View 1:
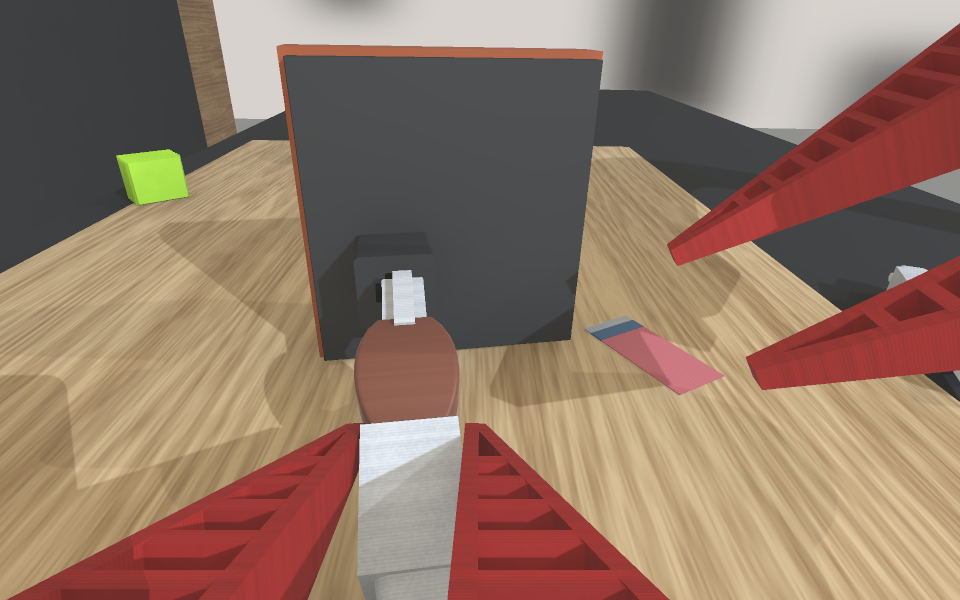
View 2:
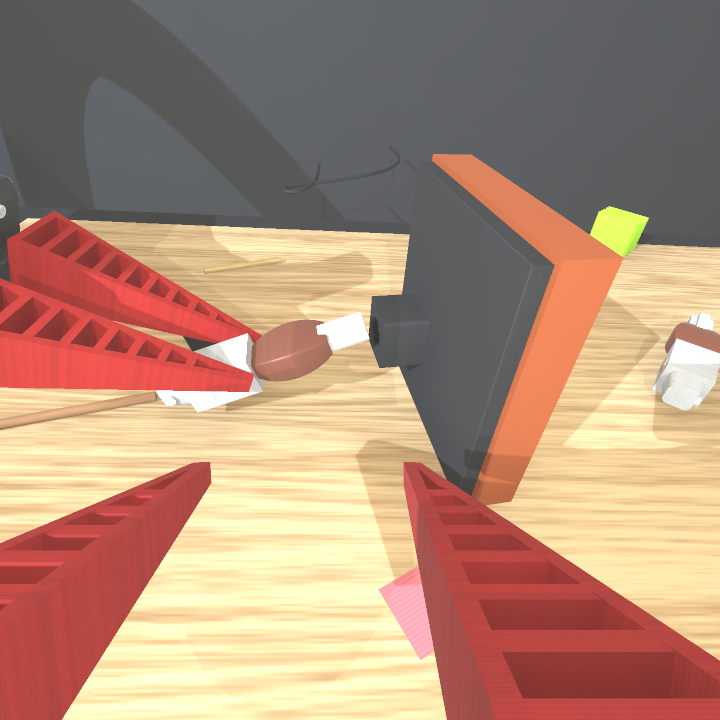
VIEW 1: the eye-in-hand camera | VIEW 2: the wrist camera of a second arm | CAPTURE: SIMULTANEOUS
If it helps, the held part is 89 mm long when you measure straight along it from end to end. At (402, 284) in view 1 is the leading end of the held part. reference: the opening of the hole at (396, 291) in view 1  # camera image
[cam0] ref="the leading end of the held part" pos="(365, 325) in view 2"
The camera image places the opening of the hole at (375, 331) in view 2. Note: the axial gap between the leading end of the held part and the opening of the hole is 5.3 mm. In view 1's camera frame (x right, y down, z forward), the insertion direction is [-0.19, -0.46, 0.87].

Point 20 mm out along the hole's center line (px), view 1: (400, 325)
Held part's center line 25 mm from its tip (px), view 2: (308, 344)
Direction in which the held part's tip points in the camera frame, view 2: [0.95, -0.31, -0.05]
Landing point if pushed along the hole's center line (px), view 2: (377, 324)
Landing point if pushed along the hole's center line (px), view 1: (401, 276)
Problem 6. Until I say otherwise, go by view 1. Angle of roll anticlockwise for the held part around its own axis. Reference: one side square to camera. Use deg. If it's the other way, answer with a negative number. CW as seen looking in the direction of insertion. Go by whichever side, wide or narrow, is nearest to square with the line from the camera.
1
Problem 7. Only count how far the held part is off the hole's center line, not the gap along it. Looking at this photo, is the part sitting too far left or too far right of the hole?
It's sitting too far right.
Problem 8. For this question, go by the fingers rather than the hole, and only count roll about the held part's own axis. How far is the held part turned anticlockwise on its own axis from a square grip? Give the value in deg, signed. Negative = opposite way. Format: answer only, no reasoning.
-3
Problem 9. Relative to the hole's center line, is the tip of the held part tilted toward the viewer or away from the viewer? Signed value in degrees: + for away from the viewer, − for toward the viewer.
-19
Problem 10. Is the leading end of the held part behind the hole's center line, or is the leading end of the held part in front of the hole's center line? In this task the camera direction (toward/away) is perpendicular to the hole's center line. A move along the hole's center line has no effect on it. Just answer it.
In front
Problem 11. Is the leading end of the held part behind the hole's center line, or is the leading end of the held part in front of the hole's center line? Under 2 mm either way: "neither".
In front
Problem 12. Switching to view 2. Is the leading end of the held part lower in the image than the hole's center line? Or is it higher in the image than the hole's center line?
Higher
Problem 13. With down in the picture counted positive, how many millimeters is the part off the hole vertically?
-2.9 mm
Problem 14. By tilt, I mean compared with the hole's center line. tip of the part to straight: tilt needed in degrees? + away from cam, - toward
+13°
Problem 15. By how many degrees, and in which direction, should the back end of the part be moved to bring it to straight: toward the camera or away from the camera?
13°, toward the camera
